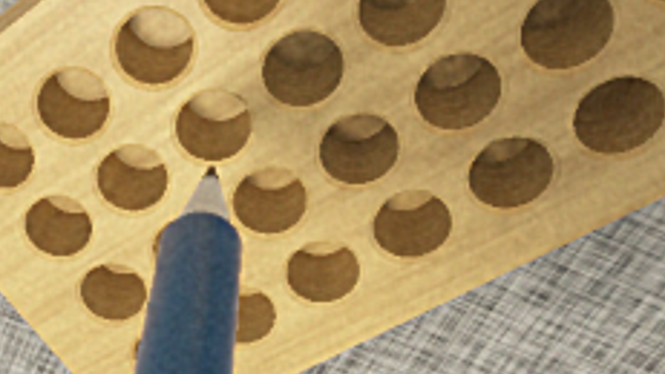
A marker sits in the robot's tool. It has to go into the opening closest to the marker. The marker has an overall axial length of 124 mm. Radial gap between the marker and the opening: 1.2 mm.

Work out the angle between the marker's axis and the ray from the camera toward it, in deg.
25°

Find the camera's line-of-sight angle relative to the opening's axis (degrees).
23°

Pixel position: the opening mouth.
[212, 129]

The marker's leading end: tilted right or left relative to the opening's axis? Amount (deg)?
0°

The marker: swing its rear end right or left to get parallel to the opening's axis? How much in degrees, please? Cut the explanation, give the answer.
0°

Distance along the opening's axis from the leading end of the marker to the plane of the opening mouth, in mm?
29.2 mm

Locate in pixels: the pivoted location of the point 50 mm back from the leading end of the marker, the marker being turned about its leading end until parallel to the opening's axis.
[193, 298]

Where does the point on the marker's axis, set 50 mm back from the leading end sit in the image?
[193, 298]

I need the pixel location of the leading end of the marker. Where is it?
[211, 168]

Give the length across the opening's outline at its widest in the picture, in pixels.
77 px

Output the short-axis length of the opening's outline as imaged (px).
70 px

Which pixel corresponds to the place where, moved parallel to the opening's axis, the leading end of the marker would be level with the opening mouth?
[219, 111]

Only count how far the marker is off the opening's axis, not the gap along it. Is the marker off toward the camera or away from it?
toward

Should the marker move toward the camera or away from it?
away
